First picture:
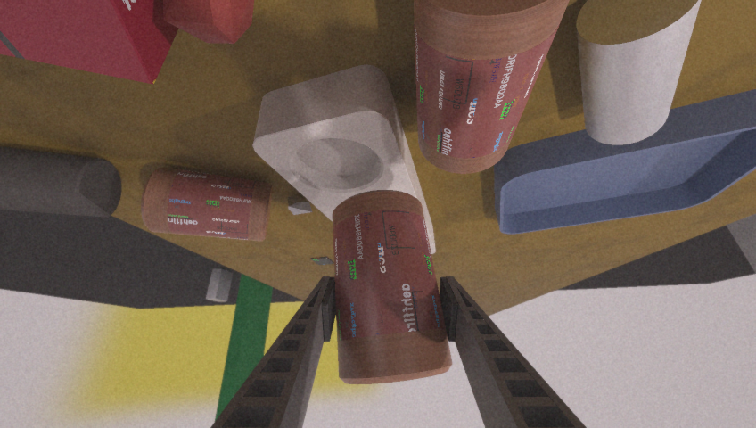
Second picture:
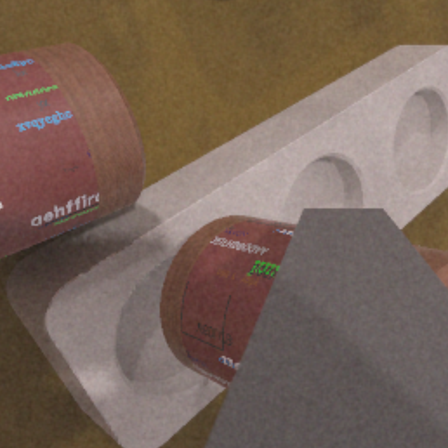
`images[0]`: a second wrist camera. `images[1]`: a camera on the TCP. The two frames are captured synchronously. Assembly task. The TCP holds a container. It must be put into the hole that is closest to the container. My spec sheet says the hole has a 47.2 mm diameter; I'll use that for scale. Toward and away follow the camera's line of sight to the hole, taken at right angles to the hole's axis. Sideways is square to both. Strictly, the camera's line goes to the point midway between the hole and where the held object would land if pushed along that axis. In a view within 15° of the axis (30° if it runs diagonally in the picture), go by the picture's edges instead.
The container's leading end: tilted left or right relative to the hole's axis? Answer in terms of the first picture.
left
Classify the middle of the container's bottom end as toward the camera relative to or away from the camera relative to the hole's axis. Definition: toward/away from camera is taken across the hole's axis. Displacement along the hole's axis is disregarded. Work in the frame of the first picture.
toward
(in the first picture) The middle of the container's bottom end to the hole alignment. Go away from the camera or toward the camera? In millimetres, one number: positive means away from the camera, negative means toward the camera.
3.9
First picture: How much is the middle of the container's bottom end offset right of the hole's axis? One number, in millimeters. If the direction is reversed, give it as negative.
20.3
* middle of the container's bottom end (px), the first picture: (377, 210)
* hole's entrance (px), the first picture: (337, 169)
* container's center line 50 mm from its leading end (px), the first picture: (389, 317)
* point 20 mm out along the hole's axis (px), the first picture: (336, 202)
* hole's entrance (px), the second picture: (188, 326)
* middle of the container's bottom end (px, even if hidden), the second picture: (227, 293)
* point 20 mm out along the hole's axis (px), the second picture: (226, 347)
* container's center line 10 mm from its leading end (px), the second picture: (251, 301)
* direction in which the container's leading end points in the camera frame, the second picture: [-0.74, -0.14, 0.66]
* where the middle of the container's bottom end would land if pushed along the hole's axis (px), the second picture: (173, 269)
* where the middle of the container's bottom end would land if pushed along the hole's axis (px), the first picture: (375, 165)
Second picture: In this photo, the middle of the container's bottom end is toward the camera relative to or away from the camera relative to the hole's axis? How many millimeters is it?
toward, 15.7 mm
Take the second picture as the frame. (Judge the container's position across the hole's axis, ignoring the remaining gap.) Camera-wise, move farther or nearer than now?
Farther
